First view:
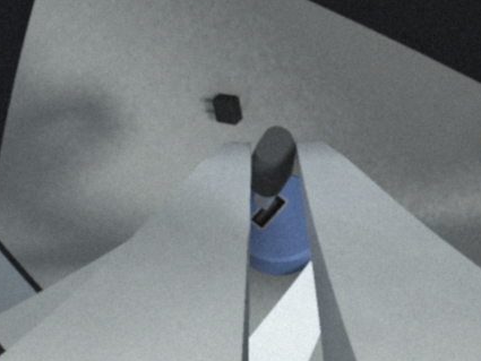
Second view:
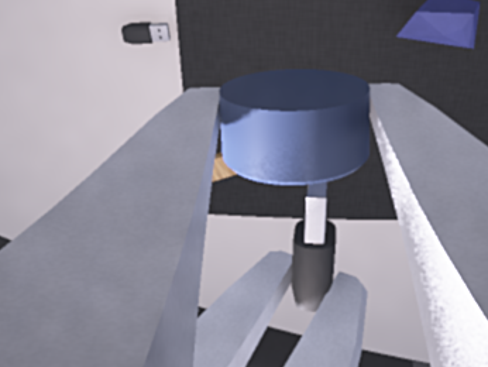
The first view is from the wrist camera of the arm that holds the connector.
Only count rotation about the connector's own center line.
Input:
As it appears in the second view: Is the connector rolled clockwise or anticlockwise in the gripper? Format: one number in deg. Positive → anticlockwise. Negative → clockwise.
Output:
31
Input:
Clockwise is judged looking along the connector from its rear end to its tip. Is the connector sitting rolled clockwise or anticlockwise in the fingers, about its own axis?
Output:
Clockwise
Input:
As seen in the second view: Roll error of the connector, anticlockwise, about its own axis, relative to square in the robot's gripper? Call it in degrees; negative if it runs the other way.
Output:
31
